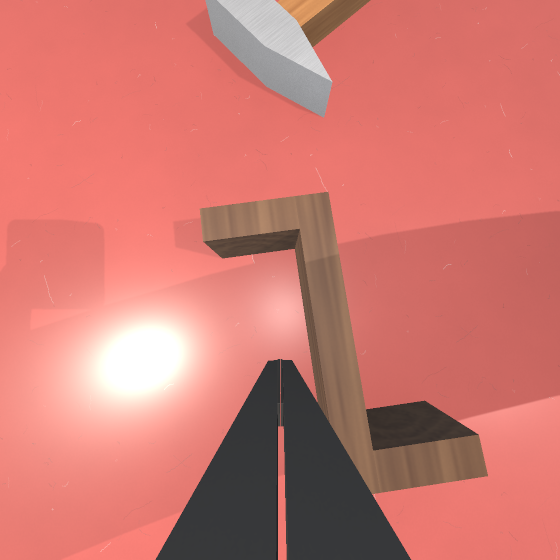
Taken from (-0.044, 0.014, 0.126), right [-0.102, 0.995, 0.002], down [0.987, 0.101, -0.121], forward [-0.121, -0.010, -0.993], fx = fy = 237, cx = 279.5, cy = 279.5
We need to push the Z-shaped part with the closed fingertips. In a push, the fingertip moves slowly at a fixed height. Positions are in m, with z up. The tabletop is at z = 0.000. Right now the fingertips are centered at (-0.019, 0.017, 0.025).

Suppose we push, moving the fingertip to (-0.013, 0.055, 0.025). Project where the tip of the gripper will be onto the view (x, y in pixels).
(371, 394)

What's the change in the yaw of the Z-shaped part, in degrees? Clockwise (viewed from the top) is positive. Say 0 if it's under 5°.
-18

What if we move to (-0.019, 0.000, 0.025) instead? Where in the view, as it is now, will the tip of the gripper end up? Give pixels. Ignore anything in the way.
(241, 364)

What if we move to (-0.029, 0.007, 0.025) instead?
(260, 343)
